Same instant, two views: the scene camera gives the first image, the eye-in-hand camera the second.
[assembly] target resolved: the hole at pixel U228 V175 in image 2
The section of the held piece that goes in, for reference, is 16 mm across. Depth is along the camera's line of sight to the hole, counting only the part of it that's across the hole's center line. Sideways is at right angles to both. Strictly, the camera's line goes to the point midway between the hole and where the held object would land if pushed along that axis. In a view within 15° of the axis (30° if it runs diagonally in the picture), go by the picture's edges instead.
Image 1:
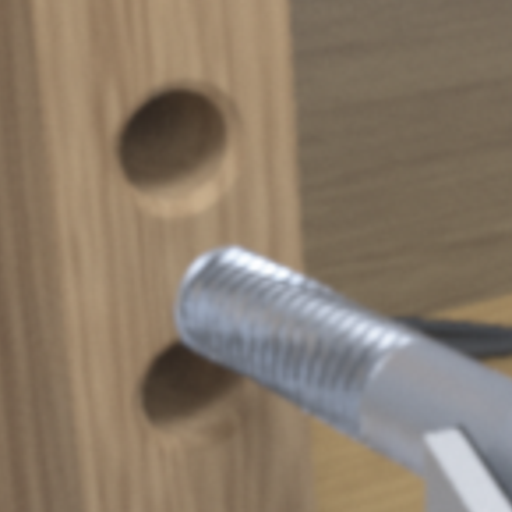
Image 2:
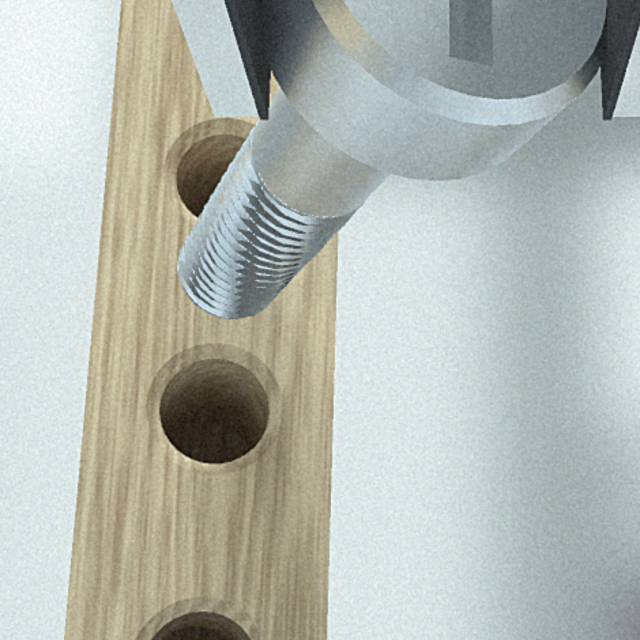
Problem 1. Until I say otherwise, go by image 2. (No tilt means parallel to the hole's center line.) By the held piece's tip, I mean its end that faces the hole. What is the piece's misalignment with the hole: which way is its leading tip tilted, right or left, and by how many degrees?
Left, 11 degrees
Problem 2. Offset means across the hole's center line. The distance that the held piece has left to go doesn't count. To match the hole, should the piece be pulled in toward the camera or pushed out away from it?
Pushed out
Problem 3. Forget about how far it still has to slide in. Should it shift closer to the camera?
No
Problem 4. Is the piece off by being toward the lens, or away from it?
Toward the lens, 20 mm.
